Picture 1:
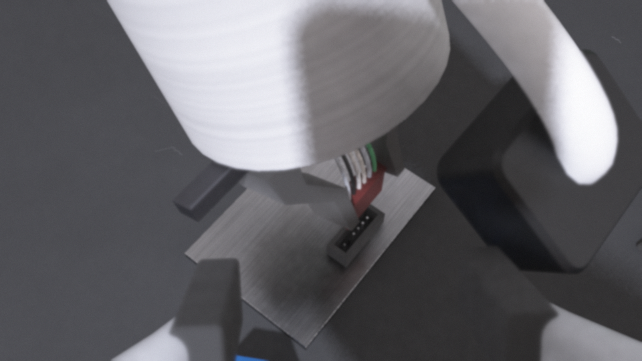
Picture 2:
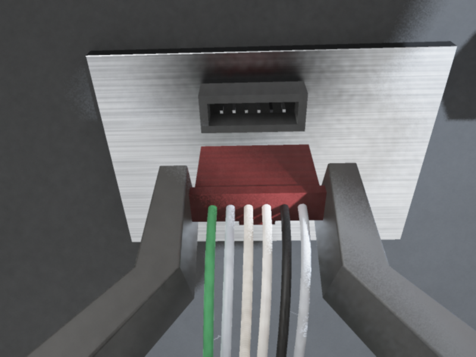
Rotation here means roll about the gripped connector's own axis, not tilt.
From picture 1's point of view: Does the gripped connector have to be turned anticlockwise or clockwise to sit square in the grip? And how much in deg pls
0°

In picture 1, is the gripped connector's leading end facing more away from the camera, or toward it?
away

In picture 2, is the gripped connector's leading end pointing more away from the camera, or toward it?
away
